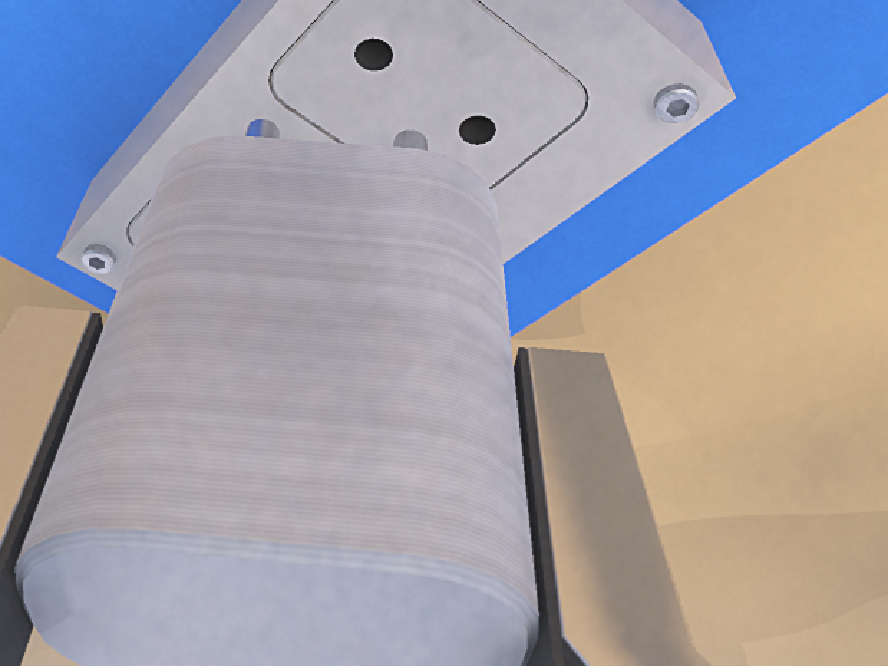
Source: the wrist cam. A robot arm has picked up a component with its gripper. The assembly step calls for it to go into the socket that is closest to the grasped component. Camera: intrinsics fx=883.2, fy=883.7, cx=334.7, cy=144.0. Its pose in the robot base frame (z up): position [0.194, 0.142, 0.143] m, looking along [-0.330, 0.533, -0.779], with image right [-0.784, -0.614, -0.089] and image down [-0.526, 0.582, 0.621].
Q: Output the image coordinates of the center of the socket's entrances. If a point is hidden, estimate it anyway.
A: (426, 93)

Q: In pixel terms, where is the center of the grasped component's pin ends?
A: (336, 135)

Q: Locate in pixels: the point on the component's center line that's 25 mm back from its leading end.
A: (318, 275)

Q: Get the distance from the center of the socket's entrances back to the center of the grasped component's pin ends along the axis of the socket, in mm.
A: 10.5

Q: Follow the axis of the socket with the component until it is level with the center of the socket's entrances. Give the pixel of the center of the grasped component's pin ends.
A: (343, 89)

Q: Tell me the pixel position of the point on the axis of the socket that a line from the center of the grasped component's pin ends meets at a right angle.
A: (426, 140)

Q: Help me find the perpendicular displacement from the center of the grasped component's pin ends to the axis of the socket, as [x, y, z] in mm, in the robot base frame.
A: [-9.1, -7.1, 0.0]

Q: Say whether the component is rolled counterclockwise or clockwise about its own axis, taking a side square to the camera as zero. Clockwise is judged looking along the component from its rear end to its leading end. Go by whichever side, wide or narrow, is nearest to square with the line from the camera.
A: counterclockwise

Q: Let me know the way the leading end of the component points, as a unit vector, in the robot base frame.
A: [0.00, 0.02, -1.00]

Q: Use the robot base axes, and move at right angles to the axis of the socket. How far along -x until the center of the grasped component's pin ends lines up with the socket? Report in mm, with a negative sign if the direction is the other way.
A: 9.1

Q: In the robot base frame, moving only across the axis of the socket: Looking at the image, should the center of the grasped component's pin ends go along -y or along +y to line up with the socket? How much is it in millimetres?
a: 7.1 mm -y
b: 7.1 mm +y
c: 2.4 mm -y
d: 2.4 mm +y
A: a

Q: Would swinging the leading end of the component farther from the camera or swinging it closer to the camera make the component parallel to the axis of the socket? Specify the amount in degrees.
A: 1° closer

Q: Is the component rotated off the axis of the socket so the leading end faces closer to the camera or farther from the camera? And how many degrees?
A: 1° farther

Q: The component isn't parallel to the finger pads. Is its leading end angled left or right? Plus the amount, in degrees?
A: 0°

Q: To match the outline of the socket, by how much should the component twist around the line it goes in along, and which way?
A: Clockwise, 36°.

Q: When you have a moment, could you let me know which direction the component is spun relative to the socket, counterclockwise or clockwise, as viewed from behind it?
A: Counterclockwise

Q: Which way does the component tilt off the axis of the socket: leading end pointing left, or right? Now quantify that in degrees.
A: 1° left
